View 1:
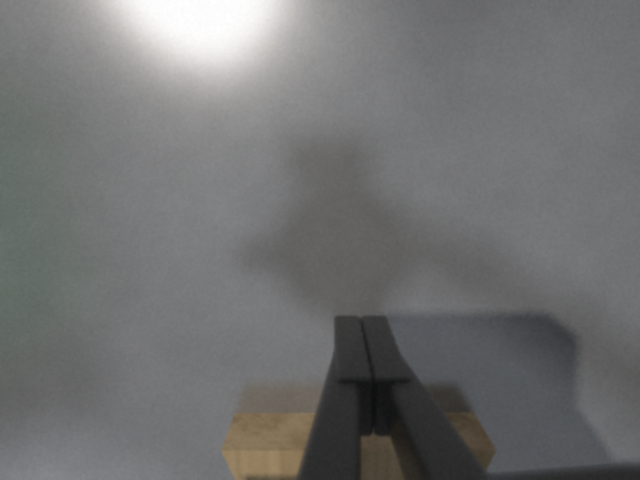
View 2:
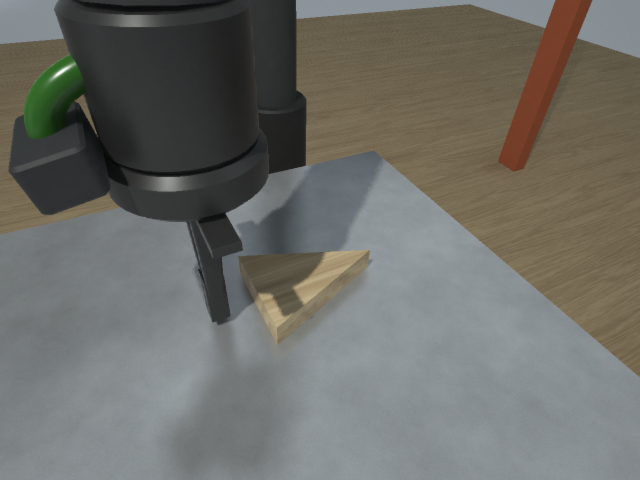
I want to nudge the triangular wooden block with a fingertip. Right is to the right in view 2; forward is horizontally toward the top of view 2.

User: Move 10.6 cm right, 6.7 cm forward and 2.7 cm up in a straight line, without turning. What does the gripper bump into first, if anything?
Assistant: The triangular wooden block
